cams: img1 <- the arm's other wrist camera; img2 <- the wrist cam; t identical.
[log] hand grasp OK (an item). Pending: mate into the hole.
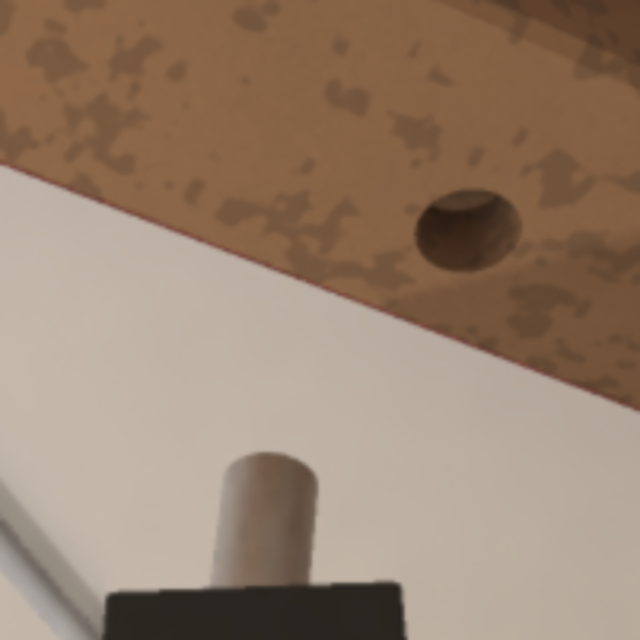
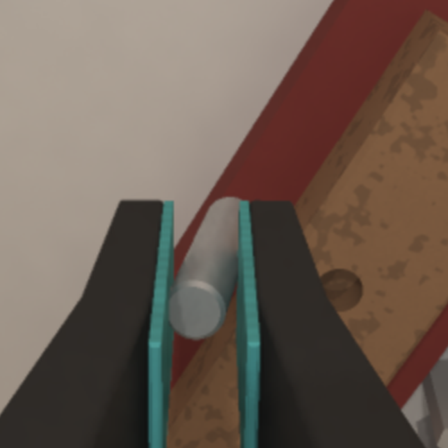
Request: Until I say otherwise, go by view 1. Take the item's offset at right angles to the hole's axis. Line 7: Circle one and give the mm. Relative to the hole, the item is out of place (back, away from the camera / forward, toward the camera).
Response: Back, away from the camera, 17.0 mm
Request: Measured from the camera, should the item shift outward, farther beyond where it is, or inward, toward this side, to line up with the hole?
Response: Inward
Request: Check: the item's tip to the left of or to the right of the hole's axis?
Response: left
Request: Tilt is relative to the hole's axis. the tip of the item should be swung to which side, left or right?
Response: left
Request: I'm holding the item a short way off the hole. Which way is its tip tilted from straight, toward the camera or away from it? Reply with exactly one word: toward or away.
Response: toward
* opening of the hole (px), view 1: (468,231)
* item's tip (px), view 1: (271,477)
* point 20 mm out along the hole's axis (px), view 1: (490,420)
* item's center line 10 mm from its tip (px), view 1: (260,580)
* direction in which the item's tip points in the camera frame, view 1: [0.12, -0.79, 0.60]
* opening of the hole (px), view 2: (339,290)
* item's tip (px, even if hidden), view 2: (231,219)
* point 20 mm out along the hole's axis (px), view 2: (346,354)
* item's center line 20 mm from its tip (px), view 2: (212,266)
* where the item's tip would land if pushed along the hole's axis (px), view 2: (233,200)
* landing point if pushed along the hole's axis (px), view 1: (271,409)
